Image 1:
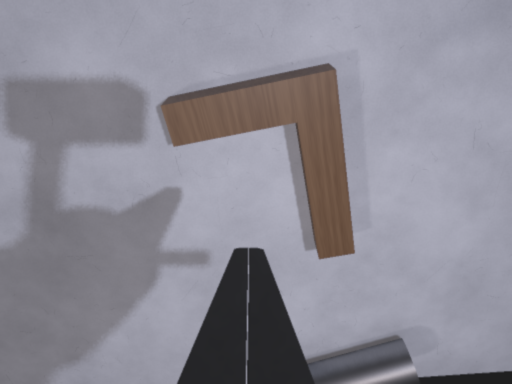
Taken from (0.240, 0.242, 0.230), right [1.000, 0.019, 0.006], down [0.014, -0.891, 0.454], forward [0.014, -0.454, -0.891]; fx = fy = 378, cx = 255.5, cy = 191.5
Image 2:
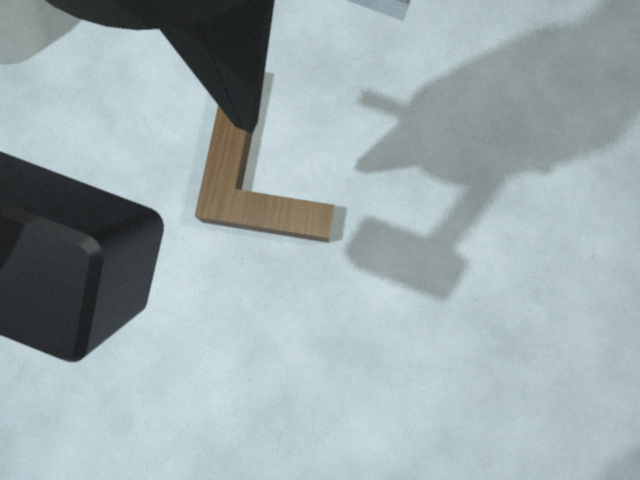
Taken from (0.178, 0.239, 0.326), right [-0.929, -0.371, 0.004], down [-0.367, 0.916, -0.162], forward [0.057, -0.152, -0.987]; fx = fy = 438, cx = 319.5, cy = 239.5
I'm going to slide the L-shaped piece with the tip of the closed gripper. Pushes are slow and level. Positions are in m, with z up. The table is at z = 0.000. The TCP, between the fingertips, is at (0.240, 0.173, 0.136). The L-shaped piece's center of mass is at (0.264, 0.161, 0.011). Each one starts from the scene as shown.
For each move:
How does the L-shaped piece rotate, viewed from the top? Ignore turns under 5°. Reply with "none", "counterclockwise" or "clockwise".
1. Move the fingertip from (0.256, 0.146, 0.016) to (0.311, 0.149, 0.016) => counterclockwise
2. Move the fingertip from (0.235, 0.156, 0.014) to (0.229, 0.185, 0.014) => clockwise
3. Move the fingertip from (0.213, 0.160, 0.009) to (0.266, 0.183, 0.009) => clockwise
